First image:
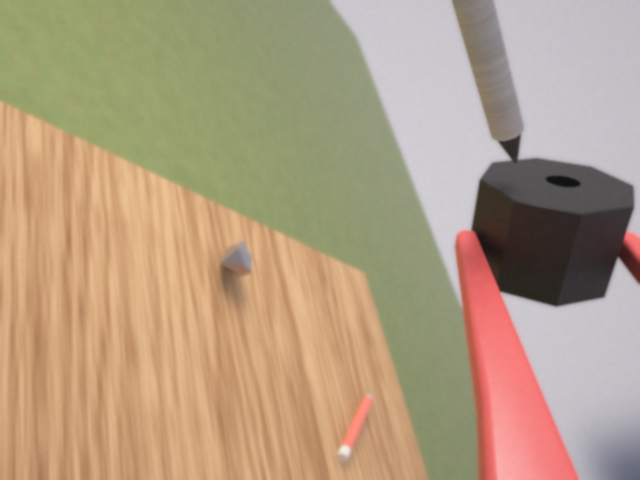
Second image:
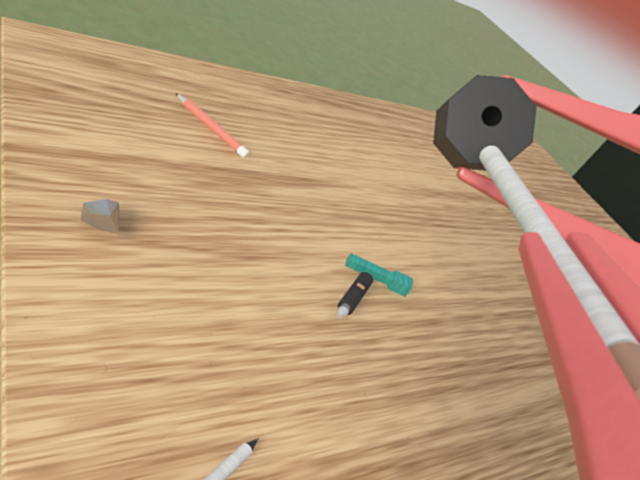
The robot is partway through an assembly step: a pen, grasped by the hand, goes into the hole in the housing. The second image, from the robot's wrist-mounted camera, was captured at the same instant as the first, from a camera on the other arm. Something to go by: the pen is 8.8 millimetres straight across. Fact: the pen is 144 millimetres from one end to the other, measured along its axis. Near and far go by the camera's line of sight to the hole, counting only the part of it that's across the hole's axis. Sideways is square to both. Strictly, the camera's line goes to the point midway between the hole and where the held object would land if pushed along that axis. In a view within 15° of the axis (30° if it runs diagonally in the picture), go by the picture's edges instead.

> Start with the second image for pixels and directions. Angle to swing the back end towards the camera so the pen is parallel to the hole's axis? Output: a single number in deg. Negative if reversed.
-13

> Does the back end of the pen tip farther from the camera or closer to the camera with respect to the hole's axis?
closer

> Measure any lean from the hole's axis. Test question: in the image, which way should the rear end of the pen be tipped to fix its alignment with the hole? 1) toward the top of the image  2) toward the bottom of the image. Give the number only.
1

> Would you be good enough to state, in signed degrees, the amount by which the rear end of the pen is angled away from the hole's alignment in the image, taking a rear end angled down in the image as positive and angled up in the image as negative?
+25°

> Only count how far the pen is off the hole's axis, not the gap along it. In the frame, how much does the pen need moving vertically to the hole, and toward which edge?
11 mm, toward the top edge

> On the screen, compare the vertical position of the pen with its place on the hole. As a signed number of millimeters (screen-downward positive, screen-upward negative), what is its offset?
+11 mm

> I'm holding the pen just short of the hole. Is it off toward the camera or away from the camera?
It's off toward the camera.

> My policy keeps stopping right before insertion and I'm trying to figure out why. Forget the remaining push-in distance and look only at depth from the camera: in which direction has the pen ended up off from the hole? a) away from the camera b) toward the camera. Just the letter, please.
b
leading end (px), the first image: (515, 162)
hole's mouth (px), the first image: (562, 181)
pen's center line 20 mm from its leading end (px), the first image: (500, 102)
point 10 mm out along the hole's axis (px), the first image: (571, 148)
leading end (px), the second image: (483, 146)
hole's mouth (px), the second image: (491, 116)
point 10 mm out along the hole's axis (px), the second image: (498, 112)
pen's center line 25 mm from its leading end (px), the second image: (498, 168)
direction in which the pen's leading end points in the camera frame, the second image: [0.03, -0.53, 0.85]
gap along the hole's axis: 6 mm
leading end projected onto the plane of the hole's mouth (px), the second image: (480, 147)
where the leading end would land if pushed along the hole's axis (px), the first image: (512, 181)

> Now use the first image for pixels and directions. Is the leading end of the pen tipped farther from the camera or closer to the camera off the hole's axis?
farther
